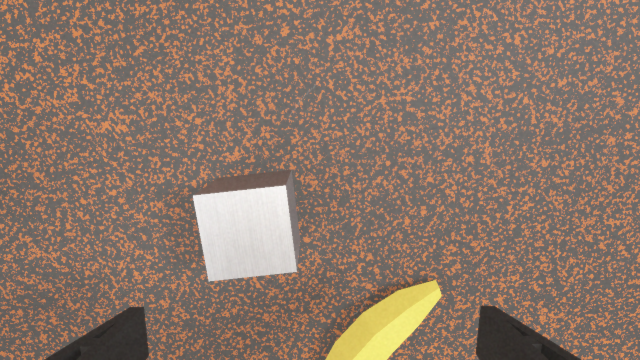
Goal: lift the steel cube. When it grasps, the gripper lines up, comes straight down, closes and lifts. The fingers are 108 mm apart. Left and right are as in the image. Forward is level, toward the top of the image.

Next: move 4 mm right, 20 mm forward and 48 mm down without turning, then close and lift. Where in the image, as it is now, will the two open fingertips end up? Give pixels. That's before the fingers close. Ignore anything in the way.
(201, 224) and (441, 224)

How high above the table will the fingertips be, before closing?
19 mm

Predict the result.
It's held firmly, and lifts cleanly.
